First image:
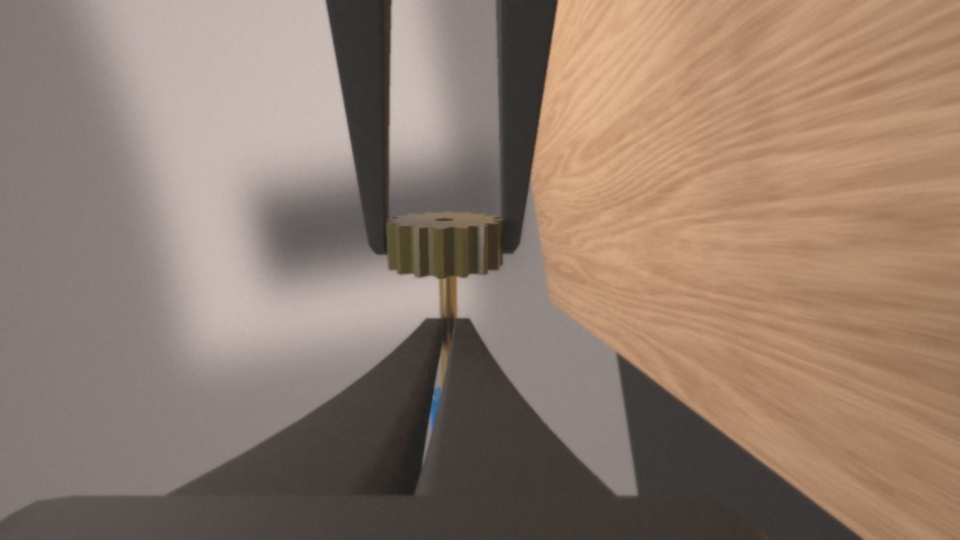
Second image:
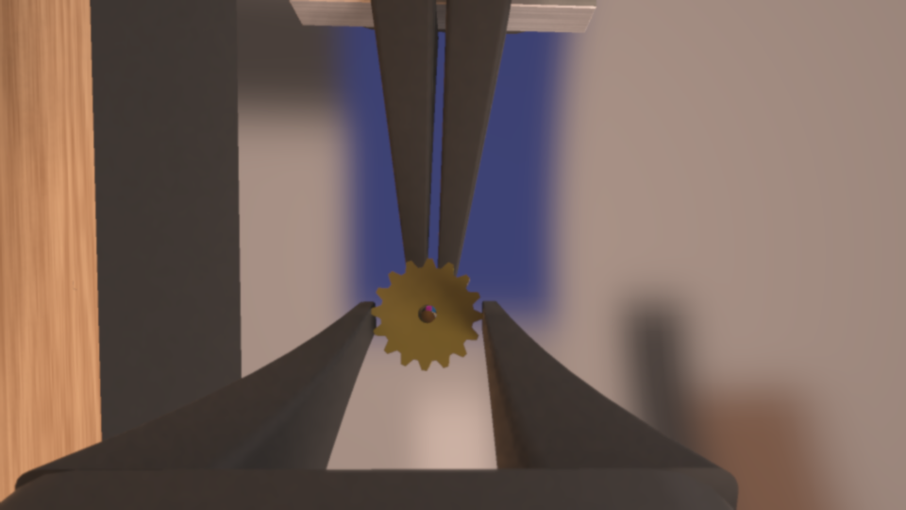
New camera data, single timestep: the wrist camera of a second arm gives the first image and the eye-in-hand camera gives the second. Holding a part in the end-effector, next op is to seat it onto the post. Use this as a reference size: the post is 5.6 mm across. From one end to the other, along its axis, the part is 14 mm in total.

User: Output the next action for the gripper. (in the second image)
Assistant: Shift the part 0.8 mm left and 1.3 mm down in the image. Then slide it straight on.
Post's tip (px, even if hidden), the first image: (447, 264)
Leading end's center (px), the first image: (445, 264)
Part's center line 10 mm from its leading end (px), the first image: (444, 232)
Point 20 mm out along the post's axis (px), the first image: (446, 199)
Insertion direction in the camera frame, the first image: [0.00, 0.97, 0.23]
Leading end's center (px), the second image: (429, 314)
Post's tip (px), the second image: (427, 318)
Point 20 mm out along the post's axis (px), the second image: (423, 317)
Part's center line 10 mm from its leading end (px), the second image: (427, 314)
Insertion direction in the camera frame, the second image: [0.01, 0.12, 0.99]
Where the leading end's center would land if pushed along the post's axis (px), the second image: (429, 314)
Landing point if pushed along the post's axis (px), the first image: (445, 265)
